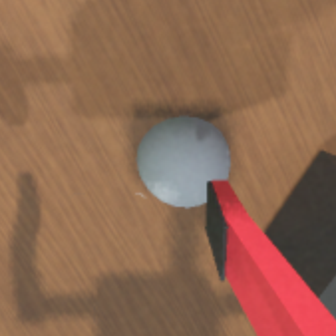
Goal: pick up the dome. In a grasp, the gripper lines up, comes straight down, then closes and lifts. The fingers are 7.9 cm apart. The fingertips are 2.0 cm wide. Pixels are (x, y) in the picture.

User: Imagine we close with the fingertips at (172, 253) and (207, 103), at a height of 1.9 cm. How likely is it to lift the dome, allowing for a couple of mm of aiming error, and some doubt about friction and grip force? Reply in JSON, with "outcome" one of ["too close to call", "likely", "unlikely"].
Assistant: {"outcome": "unlikely"}
